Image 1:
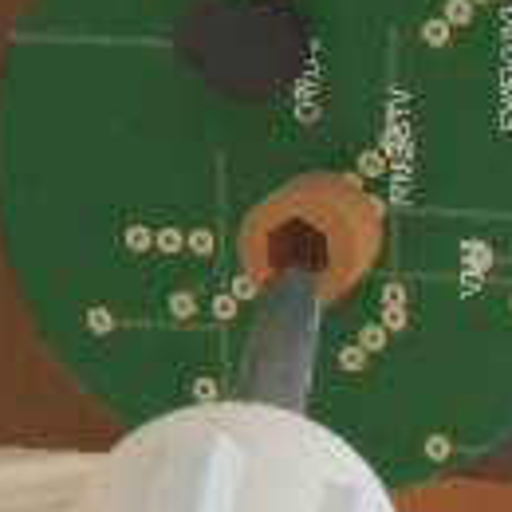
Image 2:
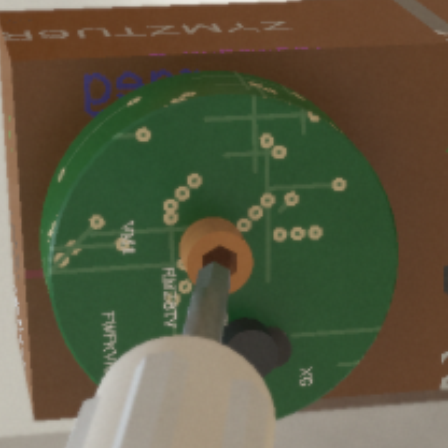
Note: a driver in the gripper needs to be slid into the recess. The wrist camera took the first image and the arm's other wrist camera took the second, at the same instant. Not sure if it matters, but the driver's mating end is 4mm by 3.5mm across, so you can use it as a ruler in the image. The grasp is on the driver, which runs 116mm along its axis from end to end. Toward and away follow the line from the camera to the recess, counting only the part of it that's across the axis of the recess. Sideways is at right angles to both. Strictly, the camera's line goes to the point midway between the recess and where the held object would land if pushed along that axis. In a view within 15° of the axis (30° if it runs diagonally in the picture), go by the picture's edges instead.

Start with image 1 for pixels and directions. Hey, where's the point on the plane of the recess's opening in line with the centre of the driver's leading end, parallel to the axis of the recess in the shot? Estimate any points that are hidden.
(325, 265)
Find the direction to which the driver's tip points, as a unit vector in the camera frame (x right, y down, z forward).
[0.00, -0.36, 0.93]
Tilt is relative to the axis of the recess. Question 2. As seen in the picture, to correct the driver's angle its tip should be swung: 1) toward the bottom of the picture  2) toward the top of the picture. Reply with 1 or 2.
1
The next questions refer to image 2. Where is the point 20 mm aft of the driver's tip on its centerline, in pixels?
(202, 333)
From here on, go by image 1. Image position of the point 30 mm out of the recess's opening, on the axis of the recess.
(148, 376)
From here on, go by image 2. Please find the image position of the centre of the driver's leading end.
(214, 278)
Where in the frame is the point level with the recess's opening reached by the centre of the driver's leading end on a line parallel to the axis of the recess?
(204, 257)
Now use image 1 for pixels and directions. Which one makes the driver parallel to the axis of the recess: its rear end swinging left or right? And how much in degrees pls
12° left
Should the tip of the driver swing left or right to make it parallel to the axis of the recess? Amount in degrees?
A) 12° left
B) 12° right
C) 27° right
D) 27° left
B
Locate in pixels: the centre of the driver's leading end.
(292, 294)
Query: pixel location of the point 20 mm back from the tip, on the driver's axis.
(270, 397)
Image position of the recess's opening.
(297, 251)
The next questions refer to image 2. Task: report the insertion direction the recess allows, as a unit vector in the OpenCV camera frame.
[-0.22, -0.39, 0.90]
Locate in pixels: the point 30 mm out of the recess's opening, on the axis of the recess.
(267, 353)
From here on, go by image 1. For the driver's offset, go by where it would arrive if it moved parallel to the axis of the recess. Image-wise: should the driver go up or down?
Up
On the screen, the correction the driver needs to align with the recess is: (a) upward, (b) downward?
(a) upward
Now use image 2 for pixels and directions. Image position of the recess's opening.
(219, 263)
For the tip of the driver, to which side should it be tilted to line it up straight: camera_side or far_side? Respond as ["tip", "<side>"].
["tip", "camera_side"]
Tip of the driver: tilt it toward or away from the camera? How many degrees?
Toward, 7°
